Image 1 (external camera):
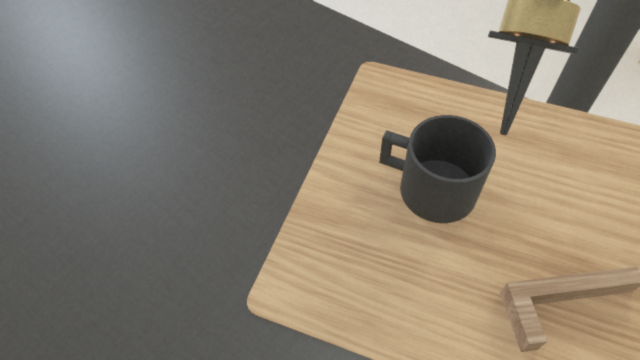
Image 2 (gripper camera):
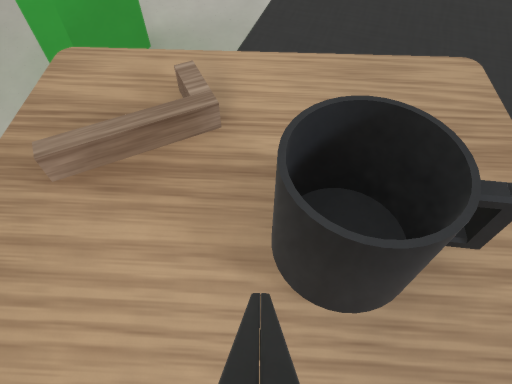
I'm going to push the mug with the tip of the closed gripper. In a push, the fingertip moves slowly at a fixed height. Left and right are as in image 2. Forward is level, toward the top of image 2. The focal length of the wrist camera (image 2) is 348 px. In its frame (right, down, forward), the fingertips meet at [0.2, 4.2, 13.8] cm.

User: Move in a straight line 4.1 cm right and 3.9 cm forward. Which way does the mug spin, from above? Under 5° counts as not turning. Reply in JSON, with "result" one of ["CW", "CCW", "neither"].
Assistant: {"result": "neither"}
